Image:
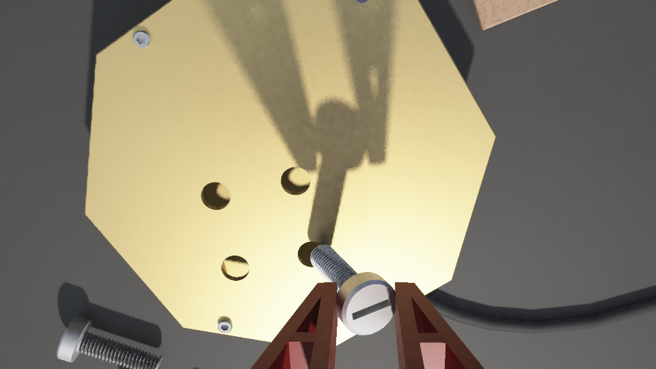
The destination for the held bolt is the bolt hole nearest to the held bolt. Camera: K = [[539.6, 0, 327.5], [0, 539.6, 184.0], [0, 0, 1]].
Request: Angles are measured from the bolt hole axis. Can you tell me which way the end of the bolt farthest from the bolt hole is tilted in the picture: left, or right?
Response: Right
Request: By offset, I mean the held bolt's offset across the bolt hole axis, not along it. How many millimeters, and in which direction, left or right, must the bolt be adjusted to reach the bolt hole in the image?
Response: 3.1 mm, left
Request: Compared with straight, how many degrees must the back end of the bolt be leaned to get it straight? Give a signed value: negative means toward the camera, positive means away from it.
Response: +2°
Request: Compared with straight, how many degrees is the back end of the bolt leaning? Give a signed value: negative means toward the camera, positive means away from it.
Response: -2°
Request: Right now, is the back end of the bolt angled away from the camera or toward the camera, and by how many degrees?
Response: Toward the camera, 2 degrees
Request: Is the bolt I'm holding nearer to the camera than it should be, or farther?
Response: It's nearer than it should be.
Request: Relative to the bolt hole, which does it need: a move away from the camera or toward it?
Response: away
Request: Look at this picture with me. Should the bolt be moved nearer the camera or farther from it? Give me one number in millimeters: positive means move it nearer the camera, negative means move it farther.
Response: -1.3 mm
